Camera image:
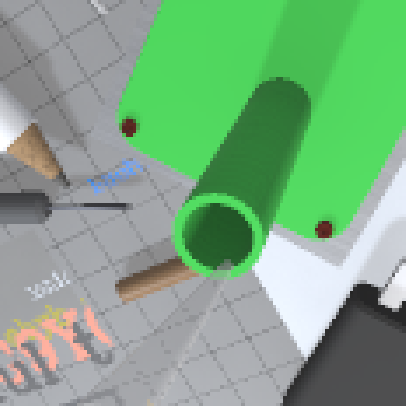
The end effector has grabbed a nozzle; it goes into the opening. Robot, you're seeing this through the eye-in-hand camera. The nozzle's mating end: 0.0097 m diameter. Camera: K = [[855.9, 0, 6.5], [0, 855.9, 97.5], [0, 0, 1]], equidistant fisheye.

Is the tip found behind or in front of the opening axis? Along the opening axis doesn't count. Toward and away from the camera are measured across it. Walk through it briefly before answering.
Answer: Tip at [227, 265], opening at [217, 236]
Gap along the axis ≈ 10.0 mm
Pushed straight in, it lands at [239, 240]
Its miss has a component of 6.1 px toward the viewer
Scale that way ≈ 4.87 px/mm
Offset = 6.1 / 4.87 = 1.3 mm
So: In front
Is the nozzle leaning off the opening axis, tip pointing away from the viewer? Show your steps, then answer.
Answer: If it were straight, the nozzle would be seen about 30° from end-on
It's seen about 35° from end-on
Its back end leans 35 - 30 = 5° away from the viewer, so its tip points toward the viewer
So: No
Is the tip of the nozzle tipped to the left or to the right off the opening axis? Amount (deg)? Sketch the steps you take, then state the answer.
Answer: Tip at [227, 265]
30 mm back along its center line: [155, 362]
If it were straight, that would be at [182, 360]
The difference has a component of 22.9 px to the left
At about 6.93 px/mm, that's 22.9 / 6.93 = 3.3 mm
Its back end leans asin(3.3 / 30) = 6° that way, so its tip points to the right
So: Right, 6°
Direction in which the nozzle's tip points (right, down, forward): [0.55, -0.31, 0.78]
